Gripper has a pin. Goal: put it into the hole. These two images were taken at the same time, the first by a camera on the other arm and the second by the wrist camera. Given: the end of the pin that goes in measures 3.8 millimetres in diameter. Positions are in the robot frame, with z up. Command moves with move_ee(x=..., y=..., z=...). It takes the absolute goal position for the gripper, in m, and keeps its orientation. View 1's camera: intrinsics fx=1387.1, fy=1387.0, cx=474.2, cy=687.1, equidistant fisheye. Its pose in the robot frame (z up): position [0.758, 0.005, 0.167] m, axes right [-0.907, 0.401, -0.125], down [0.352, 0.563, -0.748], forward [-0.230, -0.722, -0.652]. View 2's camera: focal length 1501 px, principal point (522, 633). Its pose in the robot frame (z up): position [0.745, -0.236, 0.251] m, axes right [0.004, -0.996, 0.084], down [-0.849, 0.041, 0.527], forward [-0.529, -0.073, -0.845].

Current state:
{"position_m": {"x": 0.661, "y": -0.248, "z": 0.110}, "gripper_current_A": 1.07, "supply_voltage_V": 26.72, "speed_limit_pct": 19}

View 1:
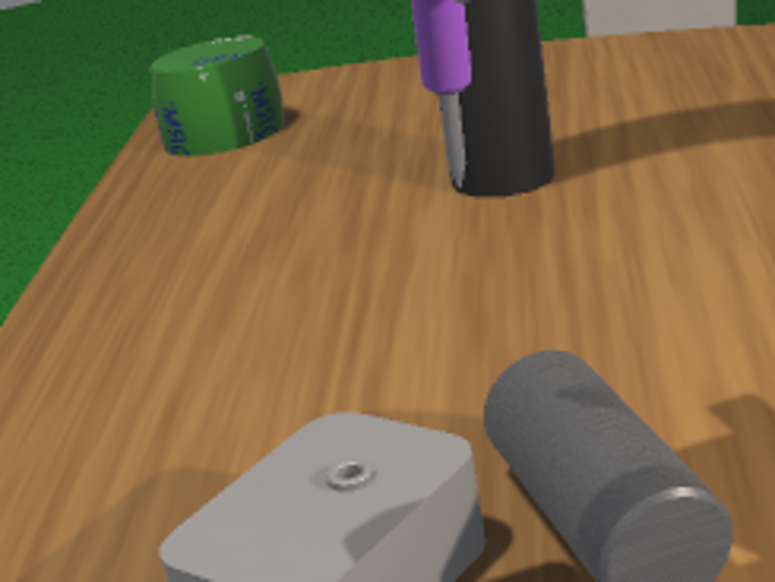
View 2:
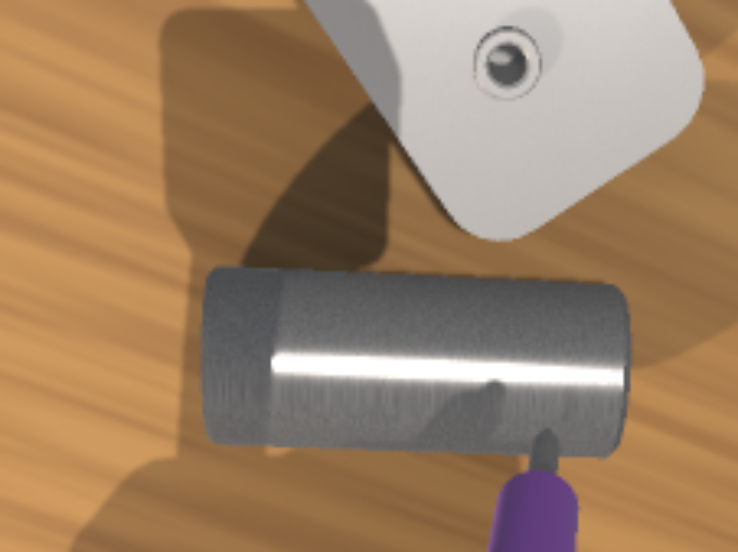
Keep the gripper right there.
move_ee(x=0.661, y=-0.248, z=0.110)

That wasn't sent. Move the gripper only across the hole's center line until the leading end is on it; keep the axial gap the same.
move_ee(x=0.697, y=-0.247, z=0.110)
